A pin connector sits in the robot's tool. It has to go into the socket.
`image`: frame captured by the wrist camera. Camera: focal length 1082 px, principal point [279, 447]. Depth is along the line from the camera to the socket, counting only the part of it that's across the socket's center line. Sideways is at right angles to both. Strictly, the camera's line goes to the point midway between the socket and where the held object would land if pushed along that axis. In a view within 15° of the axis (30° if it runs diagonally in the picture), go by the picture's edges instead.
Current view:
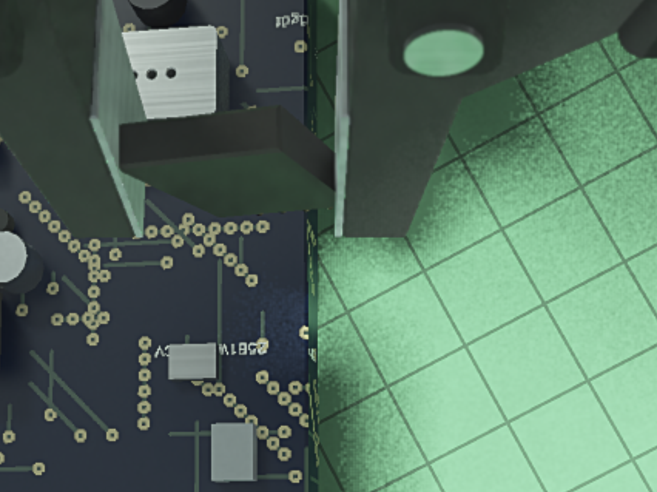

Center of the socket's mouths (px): [132, 75]
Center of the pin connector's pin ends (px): [306, 207]
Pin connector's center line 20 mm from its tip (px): [242, 167]
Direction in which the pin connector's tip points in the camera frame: [0.30, -0.04, 0.95]
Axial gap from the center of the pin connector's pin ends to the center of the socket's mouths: 20.8 mm
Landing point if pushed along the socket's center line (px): [328, 261]
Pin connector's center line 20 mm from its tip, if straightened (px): [275, 132]
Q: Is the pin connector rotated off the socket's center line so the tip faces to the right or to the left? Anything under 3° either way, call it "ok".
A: Right
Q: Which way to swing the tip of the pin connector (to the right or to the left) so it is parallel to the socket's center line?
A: Left
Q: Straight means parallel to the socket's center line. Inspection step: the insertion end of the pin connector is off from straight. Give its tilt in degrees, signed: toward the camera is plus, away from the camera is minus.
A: -3°
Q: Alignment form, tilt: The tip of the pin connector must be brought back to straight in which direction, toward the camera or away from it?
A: The tip must be brought back 3° toward the camera.
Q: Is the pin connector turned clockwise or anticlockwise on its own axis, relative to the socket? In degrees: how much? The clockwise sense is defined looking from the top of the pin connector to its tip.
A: 0°
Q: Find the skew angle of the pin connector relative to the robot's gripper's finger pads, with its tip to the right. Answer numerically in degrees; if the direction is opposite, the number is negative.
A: 15
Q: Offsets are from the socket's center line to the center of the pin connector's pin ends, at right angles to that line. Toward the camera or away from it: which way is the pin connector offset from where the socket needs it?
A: Toward
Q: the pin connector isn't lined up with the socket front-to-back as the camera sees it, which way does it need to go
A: back, away from the camera
